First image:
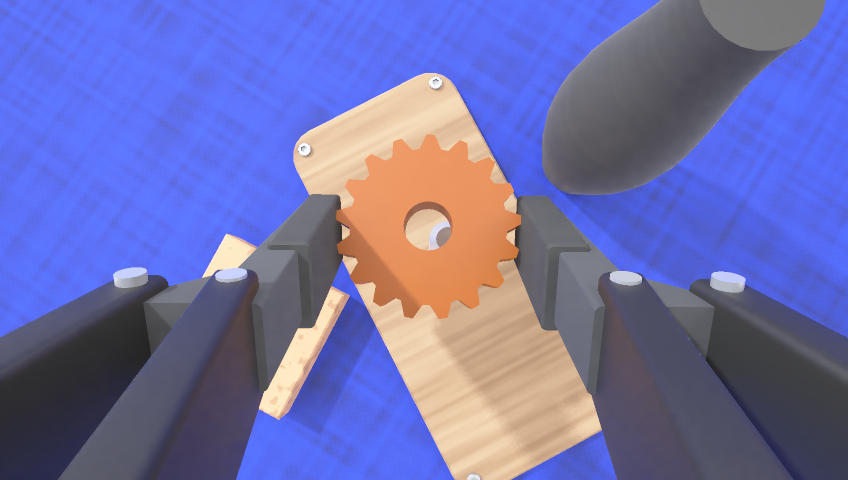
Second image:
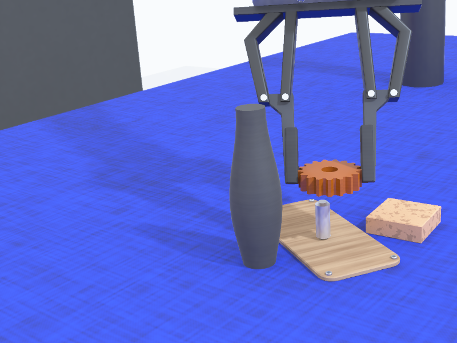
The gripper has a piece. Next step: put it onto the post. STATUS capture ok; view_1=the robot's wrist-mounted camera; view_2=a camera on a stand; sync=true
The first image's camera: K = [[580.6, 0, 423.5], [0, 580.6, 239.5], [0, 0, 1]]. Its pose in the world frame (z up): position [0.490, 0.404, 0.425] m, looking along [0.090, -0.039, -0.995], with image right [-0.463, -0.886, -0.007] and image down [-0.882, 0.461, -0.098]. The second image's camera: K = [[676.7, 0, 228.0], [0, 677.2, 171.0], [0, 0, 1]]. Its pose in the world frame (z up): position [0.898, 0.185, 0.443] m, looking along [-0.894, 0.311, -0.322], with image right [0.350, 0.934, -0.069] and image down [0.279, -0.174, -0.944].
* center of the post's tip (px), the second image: (322, 201)
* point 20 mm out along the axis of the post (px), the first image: (450, 230)
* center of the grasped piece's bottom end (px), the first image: (428, 231)
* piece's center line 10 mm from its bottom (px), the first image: (428, 226)

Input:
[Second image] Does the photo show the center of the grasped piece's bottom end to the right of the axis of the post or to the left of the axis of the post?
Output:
right

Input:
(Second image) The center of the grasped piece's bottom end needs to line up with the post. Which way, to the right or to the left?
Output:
left
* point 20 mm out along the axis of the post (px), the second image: (321, 174)
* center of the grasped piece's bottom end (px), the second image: (329, 185)
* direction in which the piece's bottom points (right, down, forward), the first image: [0.01, 0.10, 1.00]
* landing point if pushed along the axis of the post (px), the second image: (330, 201)
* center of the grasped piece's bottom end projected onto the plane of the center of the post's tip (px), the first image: (428, 236)

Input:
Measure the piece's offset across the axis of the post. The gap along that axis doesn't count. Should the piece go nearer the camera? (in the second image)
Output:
No

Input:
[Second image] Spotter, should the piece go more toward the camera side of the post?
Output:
No
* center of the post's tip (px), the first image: (448, 238)
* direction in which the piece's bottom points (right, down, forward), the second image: [0.07, 0.94, 0.32]
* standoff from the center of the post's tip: 11.9 mm
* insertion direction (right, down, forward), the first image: [0.01, 0.10, 1.00]
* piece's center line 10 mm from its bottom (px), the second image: (329, 172)

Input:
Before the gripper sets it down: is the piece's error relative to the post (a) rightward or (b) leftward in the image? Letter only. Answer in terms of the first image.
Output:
b

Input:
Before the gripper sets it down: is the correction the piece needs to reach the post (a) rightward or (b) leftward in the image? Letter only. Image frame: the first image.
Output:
a
